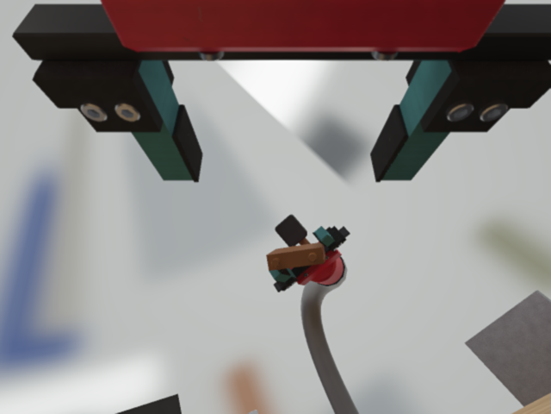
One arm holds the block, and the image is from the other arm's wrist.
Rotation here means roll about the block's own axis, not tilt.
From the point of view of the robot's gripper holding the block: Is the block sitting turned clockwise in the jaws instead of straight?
no
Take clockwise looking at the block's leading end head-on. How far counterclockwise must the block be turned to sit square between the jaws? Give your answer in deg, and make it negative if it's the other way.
30.9
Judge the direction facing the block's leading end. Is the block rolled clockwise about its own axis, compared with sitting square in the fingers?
yes
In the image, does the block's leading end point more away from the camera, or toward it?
toward
